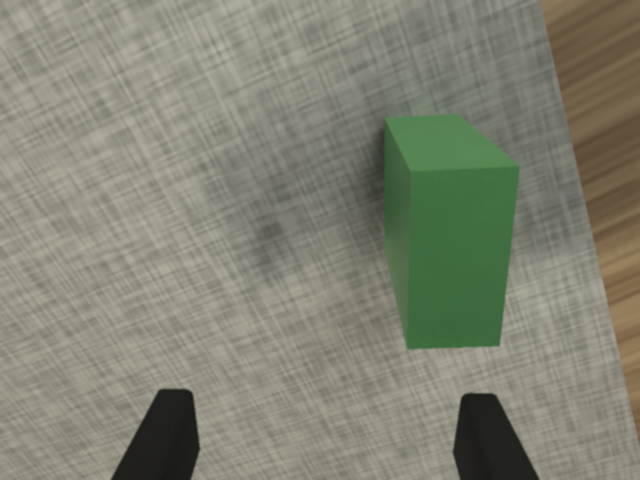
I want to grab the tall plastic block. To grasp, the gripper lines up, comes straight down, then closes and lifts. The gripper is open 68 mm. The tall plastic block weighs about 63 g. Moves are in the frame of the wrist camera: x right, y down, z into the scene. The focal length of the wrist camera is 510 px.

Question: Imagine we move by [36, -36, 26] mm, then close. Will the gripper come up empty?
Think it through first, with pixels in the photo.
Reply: Open fingertips: [330, 279] and [547, 282]
Their height above the table: 29 mm
Way in: clear.
The fingers overlap it by 31 mm from their tips.
Width at the pads: 24 mm
Once gripped, the pads press on it head-on.
Weight: about 63 g
Center of mass: [435, 218], 20 mm horizontally from the middle of where it's gripped
The pads can hold that.
Answer: No

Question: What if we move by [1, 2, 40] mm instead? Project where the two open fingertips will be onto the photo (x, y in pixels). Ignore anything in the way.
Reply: [227, 387] and [427, 389]

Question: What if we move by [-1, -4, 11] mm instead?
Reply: [203, 394] and [442, 397]

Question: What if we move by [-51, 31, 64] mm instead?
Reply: [105, 443] and [280, 446]

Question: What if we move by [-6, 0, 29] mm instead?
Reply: [198, 390] and [412, 393]

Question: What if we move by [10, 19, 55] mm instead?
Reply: [258, 419] and [442, 422]

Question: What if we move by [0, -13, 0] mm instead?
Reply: [197, 373] and [456, 376]

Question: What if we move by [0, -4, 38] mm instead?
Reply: [223, 370] and [426, 373]
